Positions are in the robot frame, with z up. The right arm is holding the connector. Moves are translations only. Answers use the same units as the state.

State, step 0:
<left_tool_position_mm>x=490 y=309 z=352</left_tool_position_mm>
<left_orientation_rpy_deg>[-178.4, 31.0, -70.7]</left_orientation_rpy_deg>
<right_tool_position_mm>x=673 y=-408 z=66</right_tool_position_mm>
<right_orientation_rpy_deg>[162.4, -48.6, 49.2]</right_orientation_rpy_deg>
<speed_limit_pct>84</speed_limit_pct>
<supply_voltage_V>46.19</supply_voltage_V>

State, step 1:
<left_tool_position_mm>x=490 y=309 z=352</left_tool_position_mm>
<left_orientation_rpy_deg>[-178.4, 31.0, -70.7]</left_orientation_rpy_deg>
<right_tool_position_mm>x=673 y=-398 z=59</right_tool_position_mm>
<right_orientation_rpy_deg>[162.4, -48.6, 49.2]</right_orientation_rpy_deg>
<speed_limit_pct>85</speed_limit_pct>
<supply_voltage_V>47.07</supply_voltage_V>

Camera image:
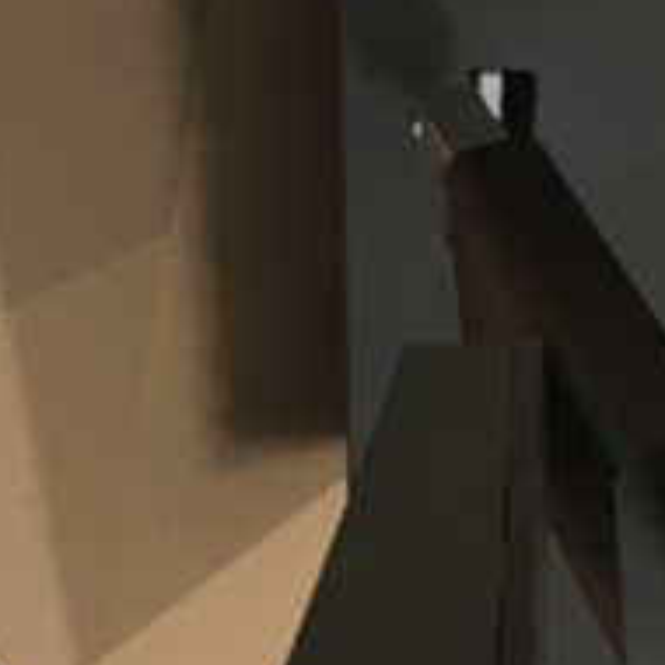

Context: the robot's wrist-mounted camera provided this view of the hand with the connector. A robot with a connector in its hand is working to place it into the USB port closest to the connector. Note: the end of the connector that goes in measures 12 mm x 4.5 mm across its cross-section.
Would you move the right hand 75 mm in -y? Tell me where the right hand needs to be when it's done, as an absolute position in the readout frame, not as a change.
x=673 y=-473 z=59
